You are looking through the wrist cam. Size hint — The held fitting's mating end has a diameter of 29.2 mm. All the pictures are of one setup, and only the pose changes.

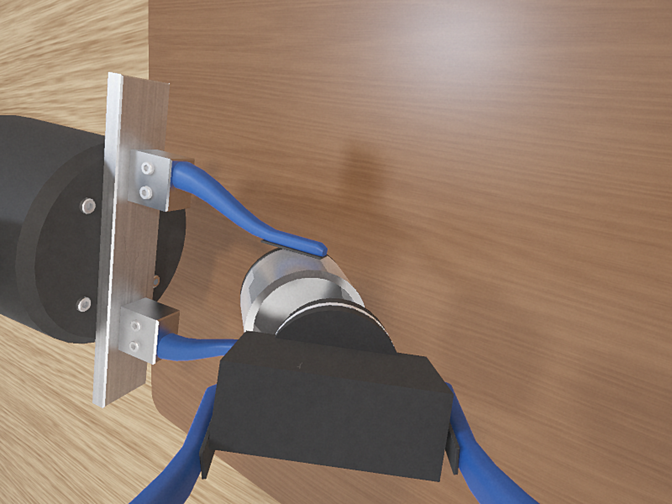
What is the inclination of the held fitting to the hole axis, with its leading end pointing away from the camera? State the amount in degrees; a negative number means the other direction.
+19

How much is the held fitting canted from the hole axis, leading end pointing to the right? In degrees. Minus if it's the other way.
+7

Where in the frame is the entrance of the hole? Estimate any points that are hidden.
(307, 328)

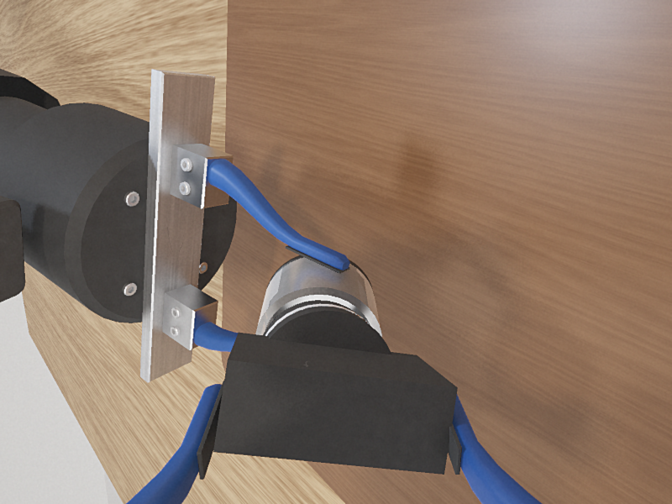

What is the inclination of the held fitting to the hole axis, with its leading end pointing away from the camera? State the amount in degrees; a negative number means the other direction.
+21

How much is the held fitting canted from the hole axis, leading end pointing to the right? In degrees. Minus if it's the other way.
-5

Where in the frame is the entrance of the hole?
(318, 344)

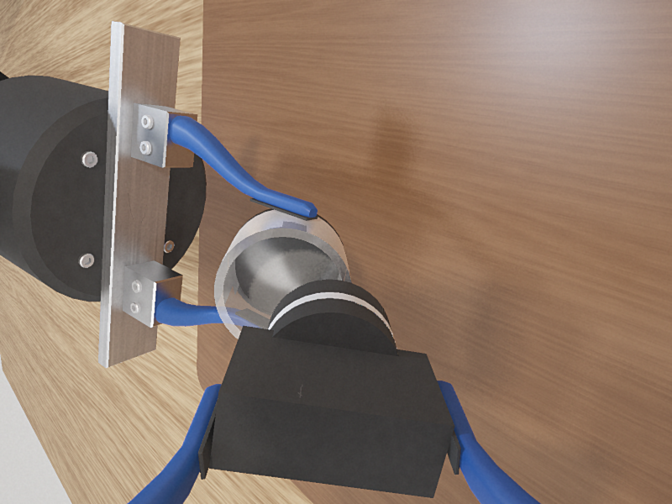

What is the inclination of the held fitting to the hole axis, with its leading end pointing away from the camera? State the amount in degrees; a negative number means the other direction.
0

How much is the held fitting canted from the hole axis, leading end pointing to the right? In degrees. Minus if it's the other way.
+2

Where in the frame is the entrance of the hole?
(283, 294)

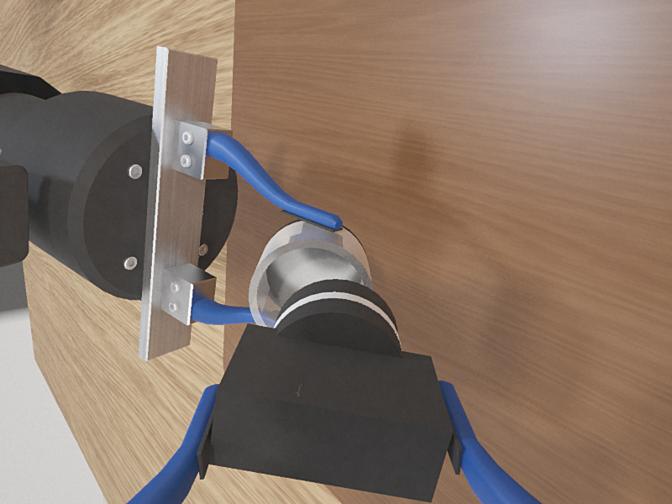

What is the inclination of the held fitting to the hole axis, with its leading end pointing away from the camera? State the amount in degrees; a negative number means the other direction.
0

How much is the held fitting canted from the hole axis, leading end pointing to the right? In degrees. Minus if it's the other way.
+2

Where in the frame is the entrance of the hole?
(311, 299)

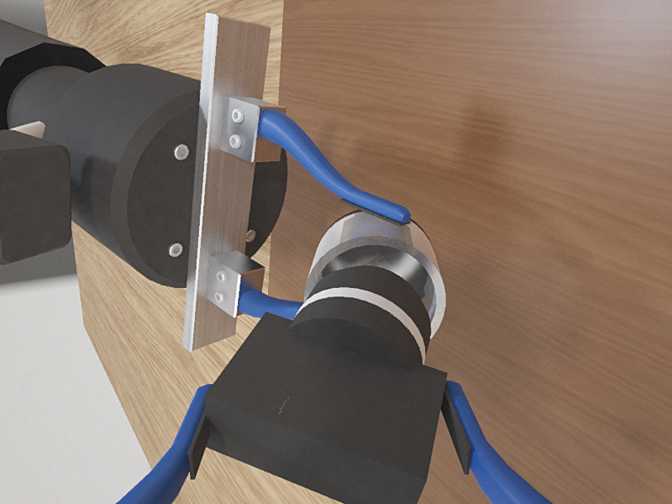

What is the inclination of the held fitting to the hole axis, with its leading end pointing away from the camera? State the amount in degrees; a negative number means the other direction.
-10

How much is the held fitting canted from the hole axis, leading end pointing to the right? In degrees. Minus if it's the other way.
+14

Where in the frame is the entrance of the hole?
(374, 302)

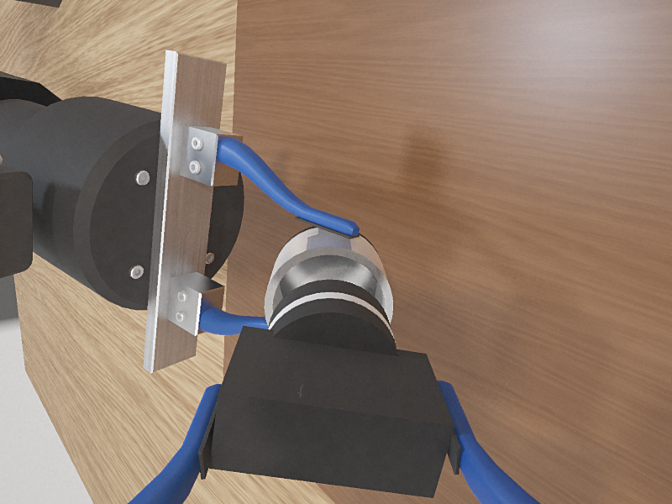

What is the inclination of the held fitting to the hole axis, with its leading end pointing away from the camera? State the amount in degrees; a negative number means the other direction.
0

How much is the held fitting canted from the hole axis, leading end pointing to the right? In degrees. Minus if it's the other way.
0

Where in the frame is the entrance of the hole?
(328, 308)

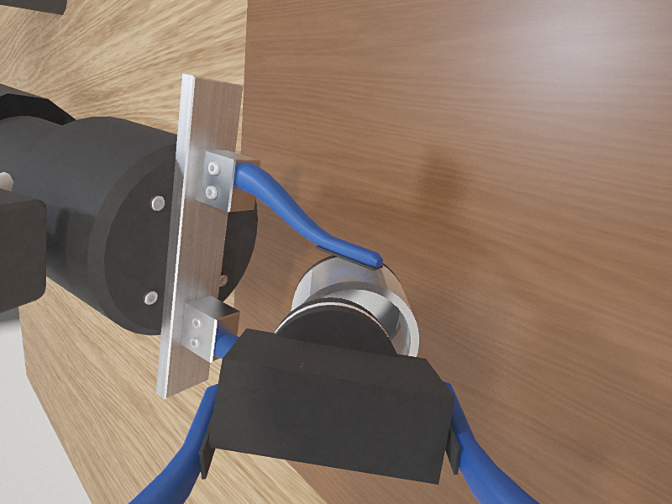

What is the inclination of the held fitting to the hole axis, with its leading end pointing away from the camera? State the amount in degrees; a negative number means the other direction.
+14

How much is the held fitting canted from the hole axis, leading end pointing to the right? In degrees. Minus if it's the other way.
-1

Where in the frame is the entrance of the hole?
(353, 343)

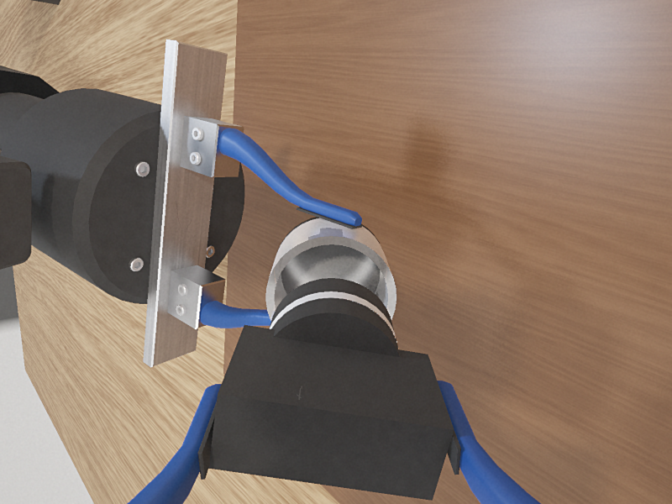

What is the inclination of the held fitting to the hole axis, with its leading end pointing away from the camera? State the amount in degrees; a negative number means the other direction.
-1

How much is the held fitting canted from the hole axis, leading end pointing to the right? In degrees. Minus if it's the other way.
+1

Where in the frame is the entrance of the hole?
(331, 299)
